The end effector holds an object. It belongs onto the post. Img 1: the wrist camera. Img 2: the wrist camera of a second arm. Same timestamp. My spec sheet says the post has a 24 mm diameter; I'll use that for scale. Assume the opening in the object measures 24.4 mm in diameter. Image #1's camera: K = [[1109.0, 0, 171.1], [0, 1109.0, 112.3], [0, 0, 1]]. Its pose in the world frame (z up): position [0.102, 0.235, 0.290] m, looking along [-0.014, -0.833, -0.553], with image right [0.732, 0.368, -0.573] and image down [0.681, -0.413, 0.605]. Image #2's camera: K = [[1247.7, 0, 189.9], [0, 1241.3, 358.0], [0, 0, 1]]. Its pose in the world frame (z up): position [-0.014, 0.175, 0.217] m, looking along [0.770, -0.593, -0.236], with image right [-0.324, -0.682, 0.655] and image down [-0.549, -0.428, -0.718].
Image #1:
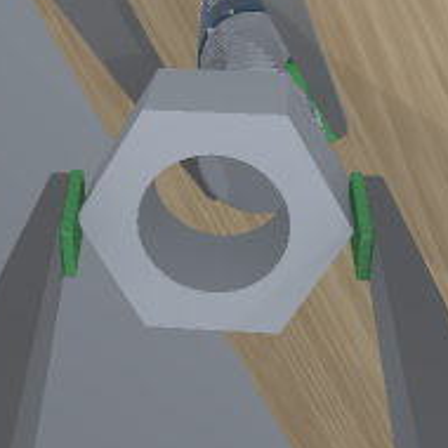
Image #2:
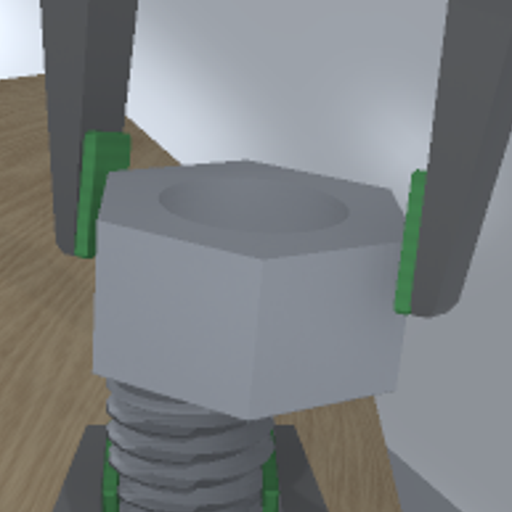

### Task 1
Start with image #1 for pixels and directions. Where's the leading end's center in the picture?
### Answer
[221, 173]

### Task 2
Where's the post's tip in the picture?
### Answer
[261, 157]

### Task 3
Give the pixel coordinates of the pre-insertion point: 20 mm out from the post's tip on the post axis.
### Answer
[265, 205]

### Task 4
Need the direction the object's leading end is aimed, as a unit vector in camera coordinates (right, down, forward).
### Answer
[0.11, -0.36, 0.93]

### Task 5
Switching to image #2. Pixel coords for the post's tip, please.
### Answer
[190, 371]

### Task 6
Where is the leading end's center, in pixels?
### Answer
[241, 349]

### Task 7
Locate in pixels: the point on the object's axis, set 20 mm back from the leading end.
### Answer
[253, 206]

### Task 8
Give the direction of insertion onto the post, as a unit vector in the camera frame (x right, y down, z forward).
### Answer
[0.00, 0.93, 0.37]

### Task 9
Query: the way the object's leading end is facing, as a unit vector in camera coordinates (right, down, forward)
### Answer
[-0.06, 0.91, 0.40]

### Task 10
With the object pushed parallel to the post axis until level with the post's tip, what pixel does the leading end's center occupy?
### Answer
[240, 378]

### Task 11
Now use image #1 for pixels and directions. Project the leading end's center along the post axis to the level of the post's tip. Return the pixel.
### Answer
[221, 163]

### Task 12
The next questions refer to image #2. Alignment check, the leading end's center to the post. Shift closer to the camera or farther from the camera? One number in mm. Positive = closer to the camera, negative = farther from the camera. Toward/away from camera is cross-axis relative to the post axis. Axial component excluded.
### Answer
-2.2

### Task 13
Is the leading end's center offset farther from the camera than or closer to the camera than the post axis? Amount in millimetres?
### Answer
Closer, 2.2 mm

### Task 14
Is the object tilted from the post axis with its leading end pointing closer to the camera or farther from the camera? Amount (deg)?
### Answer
Farther, 2°

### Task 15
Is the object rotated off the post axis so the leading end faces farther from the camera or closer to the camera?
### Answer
Farther
